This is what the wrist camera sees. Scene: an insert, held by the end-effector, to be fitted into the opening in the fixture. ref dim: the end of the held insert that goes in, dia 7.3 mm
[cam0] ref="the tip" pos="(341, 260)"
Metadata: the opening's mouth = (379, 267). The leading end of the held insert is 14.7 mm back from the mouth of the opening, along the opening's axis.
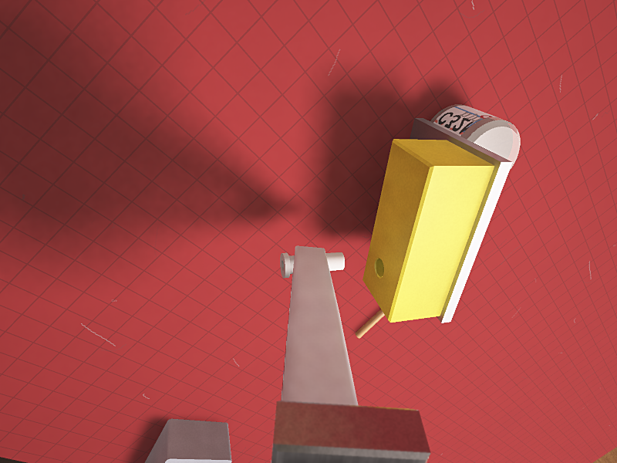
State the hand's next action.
Move the insert 4.1 mm toward the bottom of the picture and 4.0 mm toward the viewer. Then guide it straight in.
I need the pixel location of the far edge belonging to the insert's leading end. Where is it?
(338, 261)
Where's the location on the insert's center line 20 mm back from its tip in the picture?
(294, 264)
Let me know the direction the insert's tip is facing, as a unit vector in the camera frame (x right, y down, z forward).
[0.96, -0.05, 0.28]
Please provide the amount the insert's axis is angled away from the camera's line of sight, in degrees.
69°
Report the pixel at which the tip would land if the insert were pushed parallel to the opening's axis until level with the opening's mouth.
(373, 258)
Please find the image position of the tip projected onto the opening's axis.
(346, 270)
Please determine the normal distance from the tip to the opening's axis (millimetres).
5.7 mm
